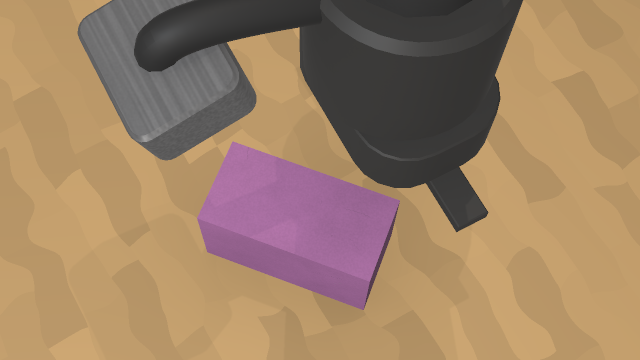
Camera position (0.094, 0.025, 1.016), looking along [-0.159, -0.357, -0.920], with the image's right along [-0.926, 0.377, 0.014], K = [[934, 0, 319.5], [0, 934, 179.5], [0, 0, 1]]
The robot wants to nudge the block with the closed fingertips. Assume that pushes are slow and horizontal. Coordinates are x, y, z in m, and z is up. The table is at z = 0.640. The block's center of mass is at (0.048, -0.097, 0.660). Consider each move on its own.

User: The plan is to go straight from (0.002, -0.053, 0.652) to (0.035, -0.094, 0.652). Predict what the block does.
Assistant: It slides, and turns counterclockwise by about 20° (seen from above).

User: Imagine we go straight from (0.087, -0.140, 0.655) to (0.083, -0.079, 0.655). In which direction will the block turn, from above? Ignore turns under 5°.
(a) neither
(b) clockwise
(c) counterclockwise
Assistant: c

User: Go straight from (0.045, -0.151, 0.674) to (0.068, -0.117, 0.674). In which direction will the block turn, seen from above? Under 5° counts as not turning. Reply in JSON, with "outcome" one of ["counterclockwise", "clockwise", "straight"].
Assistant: {"outcome": "counterclockwise"}

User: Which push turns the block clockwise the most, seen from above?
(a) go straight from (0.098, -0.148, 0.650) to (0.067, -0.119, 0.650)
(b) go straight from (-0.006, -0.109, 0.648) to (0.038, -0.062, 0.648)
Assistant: (b)

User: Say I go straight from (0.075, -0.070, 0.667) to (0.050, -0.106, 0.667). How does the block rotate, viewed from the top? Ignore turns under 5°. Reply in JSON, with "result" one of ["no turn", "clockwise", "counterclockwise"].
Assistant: {"result": "clockwise"}

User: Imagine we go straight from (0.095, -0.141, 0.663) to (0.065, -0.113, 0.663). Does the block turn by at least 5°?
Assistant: No
